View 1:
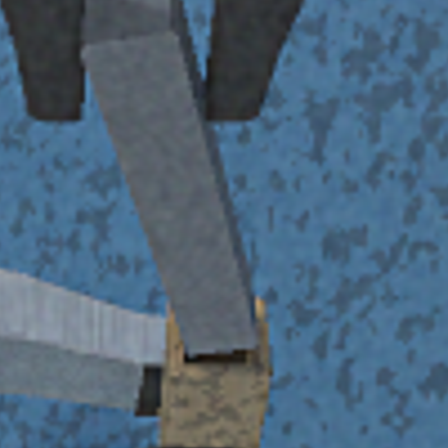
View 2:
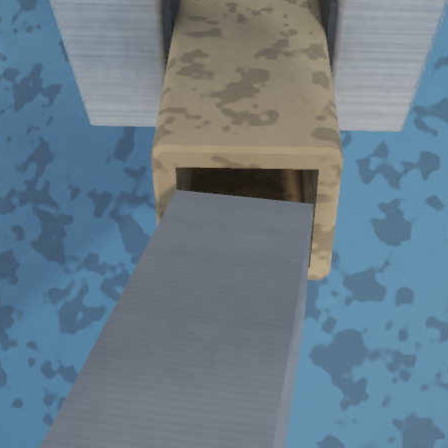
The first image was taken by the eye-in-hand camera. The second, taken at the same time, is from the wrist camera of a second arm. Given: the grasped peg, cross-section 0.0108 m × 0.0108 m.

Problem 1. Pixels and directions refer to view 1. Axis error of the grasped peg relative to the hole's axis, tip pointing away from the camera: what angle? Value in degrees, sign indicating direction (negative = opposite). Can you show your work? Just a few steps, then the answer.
Tip at (221, 322)
50 mm back along its center line: (165, 136)
If it were straight, that would be at (251, 83)
The difference has a component of 52.1 px closer to the camera
At about 5.59 px/mm, that's 52.1 / 5.59 = 9.3 mm
Its back end leans asin(9.3 / 50) = 11° that way, so its tip points farther from the camera
=> 11

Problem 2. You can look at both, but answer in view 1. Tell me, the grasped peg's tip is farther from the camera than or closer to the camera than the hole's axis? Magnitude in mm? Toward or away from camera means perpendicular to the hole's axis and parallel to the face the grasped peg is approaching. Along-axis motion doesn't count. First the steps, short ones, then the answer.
View 1: tip at (221, 322), hole at (219, 335)
View 2: tip at (243, 251), hole at (246, 220)
Let g be the gap along the axis, d the offset away from view 1's camera, and s the offset to the right in view 1
s ≈ 0.0 mm
In view 1 it looks 2.1 mm out along the axis: 0.6 g + 0.8 d = 2.1
In view 2 it looks -0.2 mm across the axis (right is positive): 0.99 d - 0.16 s = -0.2
Solving: g = 3.8 mm, d = -0.2 mm
=> Closer, 0.2 mm

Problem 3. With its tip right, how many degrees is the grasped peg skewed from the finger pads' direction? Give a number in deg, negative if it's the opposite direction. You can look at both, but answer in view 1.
13

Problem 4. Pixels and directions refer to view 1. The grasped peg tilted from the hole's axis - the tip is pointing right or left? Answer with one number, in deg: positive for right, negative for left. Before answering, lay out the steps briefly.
Tip at (221, 322)
50 mm back along its center line: (165, 136)
If it were straight, that would be at (251, 83)
The difference has a component of 77.8 px left
At about 7.98 px/mm, that's 77.8 / 7.98 = 9.7 mm
Its back end leans asin(9.7 / 50) = 11° that way, so its tip points right
=> 11
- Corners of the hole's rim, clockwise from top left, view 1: (180, 306), (254, 306), (259, 365), (184, 365)
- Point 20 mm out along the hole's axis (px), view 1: (230, 252)
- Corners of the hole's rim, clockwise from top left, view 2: (175, 167), (319, 169), (309, 268), (181, 267)
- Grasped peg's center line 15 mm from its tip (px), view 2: (205, 377)
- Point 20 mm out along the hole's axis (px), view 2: (243, 433)
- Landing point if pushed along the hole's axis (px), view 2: (244, 220)
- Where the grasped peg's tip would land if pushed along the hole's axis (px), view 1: (219, 336)

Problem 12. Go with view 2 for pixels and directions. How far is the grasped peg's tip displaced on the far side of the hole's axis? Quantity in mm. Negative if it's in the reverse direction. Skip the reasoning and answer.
0.0

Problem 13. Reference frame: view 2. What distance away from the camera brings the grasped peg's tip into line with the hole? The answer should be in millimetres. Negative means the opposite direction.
0.0

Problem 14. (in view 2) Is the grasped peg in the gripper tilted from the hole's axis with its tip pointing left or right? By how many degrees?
Right, 9 degrees

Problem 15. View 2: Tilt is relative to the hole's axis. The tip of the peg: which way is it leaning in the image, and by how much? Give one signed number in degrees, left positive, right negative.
-9°
